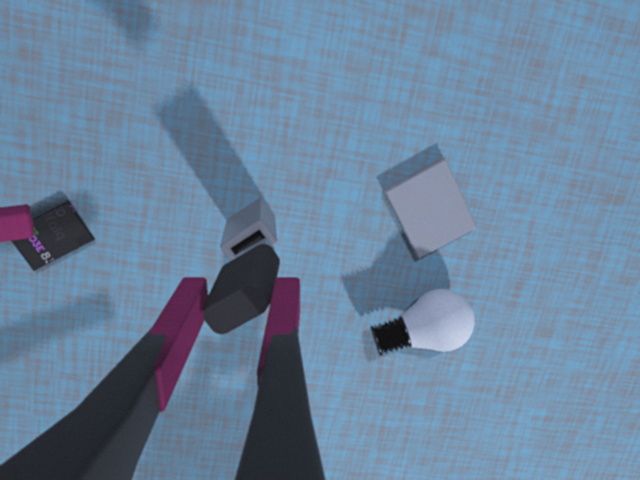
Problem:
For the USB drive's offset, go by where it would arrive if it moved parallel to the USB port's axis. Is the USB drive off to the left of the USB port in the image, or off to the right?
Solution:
It's off to the right.
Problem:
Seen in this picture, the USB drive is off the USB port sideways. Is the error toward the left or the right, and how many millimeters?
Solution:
Toward the right, 2.3 mm
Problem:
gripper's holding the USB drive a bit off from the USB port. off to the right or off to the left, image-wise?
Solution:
to the right
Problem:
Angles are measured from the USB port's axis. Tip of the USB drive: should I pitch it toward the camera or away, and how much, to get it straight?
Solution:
Away, 3°
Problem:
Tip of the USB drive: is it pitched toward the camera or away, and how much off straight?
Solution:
Toward, 3°
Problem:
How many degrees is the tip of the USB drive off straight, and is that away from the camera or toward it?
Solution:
3°, toward the camera
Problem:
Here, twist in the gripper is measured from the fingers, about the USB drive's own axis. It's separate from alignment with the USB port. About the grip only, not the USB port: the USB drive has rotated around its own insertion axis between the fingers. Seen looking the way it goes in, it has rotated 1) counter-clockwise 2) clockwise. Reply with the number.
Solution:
1
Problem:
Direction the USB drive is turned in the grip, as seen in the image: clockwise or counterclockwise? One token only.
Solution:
counterclockwise
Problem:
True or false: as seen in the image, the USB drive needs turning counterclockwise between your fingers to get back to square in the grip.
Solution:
False
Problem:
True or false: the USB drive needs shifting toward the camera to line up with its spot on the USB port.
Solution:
False
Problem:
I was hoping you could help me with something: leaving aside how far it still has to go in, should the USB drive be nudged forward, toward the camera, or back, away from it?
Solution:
back
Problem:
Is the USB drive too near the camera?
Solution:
Yes
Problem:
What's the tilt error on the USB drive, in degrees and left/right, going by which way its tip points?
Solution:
6° right
